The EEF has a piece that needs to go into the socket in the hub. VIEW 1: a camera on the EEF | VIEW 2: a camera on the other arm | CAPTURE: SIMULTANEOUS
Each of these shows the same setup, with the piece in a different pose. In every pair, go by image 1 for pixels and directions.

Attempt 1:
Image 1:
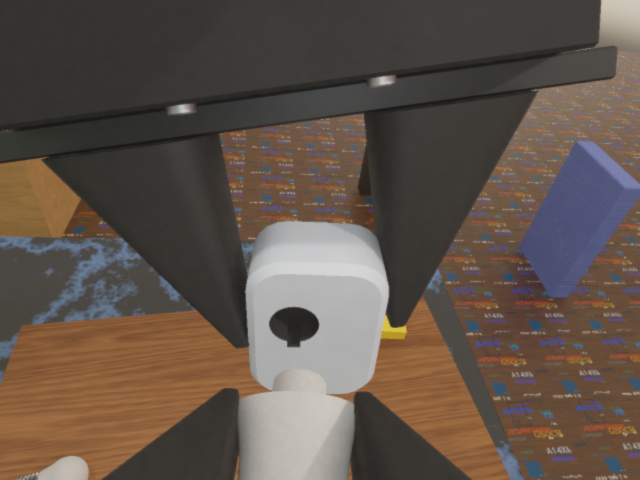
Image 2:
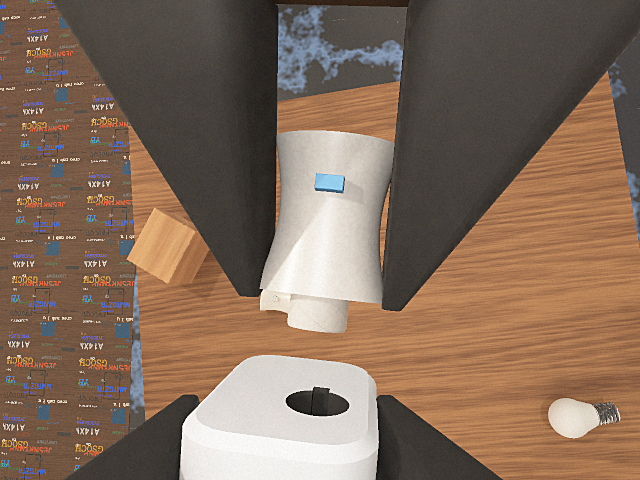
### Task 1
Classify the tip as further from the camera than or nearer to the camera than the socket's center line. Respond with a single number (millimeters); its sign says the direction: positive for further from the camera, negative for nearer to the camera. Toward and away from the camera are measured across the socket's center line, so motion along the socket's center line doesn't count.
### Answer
4.0

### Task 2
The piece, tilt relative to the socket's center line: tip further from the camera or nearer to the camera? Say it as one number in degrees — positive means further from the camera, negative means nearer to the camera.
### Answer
-7

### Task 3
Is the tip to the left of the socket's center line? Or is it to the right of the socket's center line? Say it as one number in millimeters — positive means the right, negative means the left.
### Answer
1.6

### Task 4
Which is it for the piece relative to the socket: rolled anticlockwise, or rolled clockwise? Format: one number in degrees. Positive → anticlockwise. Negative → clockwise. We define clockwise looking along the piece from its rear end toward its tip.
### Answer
0

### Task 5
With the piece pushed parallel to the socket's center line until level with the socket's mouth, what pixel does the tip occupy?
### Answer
(301, 338)

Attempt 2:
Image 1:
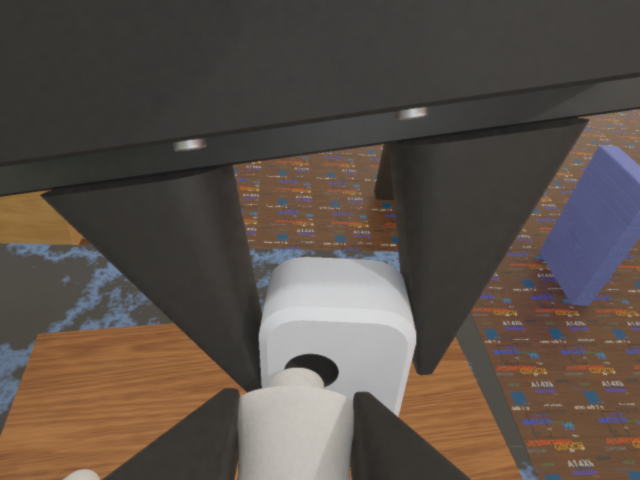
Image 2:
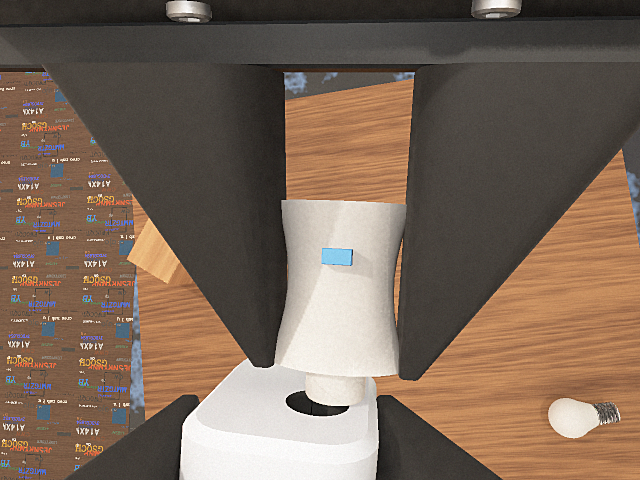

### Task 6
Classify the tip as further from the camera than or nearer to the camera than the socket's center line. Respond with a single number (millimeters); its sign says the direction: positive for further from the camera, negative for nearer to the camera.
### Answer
3.4

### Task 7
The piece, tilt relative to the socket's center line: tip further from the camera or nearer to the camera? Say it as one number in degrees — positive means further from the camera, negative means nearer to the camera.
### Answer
0

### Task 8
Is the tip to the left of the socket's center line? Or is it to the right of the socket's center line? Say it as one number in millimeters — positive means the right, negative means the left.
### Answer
-2.6

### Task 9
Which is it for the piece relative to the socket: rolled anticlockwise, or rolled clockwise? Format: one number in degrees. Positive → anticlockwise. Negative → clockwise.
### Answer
-2

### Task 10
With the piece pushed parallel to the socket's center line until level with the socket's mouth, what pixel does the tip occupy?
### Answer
(297, 382)

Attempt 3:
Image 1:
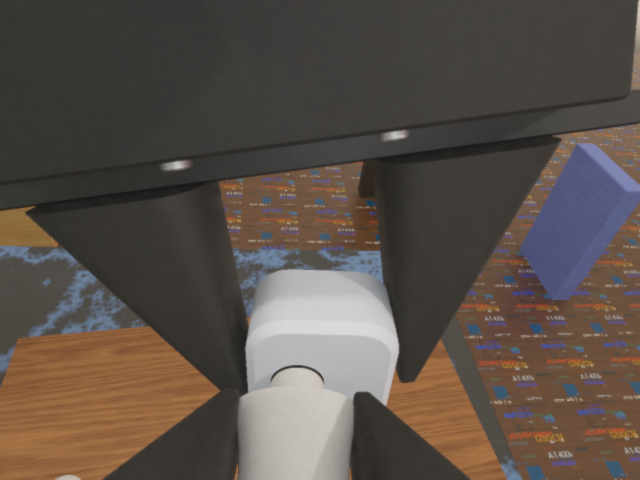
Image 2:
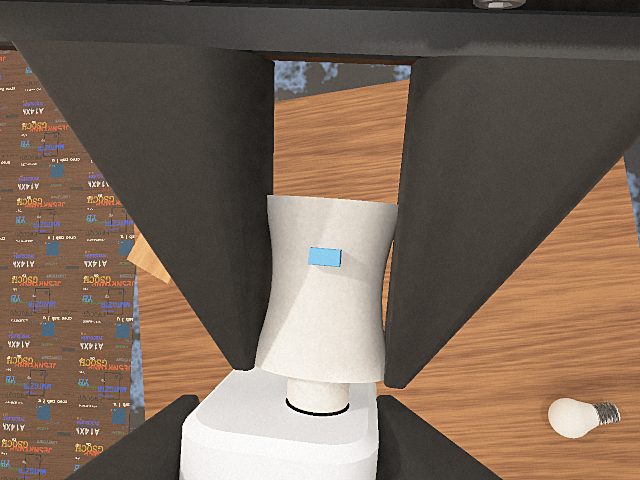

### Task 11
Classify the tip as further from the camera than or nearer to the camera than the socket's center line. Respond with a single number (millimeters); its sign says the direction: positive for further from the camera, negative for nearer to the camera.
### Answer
0.0

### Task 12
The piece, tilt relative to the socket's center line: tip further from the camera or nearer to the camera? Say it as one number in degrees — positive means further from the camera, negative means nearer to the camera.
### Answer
0

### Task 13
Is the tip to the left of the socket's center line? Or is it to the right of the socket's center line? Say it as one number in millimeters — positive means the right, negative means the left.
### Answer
0.0

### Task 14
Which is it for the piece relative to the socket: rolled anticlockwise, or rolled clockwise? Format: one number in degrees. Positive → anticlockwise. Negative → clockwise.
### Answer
0

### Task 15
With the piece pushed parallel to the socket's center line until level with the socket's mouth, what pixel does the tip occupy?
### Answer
(297, 382)

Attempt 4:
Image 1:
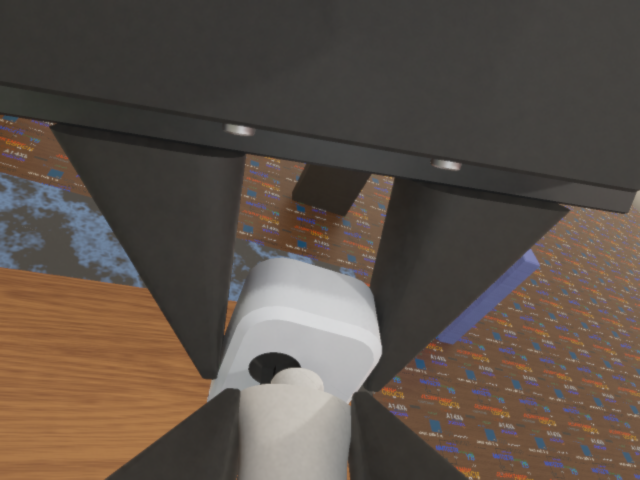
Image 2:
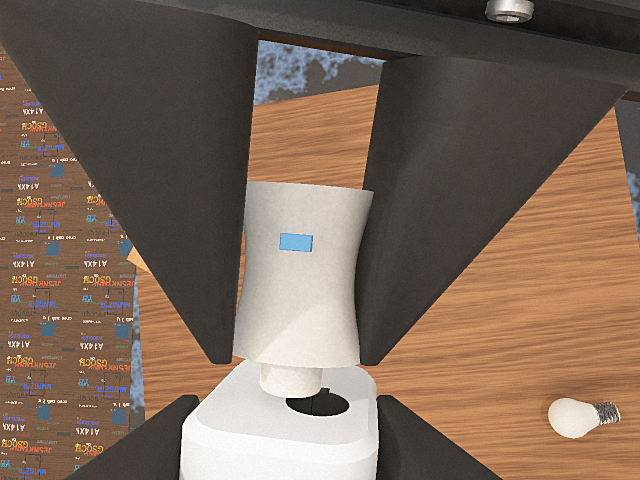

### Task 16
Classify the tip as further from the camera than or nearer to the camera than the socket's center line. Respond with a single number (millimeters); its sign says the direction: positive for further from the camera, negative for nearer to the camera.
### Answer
1.2

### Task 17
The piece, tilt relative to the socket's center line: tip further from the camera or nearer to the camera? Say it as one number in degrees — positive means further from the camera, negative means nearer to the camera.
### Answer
0

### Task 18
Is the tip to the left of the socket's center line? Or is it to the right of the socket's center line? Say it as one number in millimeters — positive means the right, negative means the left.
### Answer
4.5

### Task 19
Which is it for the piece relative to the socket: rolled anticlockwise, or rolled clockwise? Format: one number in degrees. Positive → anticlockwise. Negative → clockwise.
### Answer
2

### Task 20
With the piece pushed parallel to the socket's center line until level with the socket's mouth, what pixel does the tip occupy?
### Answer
(297, 374)
